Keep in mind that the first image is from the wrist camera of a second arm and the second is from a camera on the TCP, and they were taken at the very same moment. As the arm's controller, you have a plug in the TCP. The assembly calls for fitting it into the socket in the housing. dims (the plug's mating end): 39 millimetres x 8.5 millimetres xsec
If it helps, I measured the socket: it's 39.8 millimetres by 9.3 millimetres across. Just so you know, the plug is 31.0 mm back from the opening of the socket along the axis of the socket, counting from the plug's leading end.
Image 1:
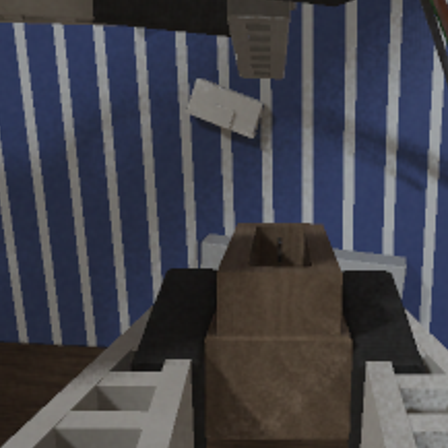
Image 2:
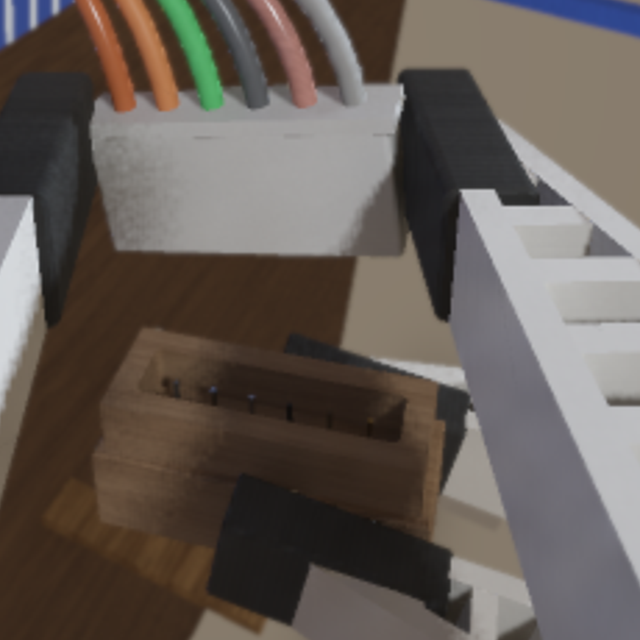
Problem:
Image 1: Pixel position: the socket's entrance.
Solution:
(279, 243)

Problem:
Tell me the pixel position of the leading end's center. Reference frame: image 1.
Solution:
(260, 53)

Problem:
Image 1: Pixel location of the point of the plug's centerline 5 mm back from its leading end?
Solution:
(261, 22)

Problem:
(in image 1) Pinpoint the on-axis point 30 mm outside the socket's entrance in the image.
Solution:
(282, 60)

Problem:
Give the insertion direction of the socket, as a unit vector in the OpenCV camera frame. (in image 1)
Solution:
[-0.01, 0.98, 0.19]

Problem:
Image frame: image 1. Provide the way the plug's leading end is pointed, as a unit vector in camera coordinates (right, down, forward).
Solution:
[-0.03, 1.00, 0.05]

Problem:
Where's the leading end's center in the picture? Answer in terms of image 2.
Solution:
(259, 236)

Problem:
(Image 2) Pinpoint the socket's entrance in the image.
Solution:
(270, 393)

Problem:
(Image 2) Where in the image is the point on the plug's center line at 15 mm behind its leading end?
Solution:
(241, 135)

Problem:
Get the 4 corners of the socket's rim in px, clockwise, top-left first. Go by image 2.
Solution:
(156, 348), (408, 395), (399, 444), (134, 390)

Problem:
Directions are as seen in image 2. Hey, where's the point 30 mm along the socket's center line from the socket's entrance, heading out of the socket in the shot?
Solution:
(267, 226)

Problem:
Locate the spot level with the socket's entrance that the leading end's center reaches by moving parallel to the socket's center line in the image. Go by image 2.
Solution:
(263, 410)

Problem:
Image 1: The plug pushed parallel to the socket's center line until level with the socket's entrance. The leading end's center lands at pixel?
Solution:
(259, 242)

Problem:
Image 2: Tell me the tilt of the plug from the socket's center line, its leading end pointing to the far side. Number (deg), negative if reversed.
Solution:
-3

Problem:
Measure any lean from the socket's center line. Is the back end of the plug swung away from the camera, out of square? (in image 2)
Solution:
Yes

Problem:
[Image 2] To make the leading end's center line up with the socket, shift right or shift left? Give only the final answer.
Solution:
right

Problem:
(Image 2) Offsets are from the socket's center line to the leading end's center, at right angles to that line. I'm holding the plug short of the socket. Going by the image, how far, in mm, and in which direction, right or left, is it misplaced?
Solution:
1.0 mm, left

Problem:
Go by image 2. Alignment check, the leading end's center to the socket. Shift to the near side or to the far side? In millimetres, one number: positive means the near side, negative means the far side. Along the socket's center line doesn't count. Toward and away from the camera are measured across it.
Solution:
-3.4

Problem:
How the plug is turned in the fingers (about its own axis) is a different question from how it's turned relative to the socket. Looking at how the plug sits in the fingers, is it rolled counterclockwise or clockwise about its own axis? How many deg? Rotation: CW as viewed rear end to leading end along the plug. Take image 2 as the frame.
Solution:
clockwise, 16 deg

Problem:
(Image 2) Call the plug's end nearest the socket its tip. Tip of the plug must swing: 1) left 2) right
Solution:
1

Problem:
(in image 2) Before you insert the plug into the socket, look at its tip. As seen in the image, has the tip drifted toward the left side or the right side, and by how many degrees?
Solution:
The right side, 8 degrees

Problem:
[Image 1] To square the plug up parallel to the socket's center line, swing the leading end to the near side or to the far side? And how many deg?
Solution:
far side, 8 deg

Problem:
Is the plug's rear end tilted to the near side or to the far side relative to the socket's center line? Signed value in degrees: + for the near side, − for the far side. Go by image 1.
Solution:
-8

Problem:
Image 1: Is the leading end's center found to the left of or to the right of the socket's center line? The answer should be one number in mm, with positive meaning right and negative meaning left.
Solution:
-3.5

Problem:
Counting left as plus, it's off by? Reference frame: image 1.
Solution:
3.5 mm
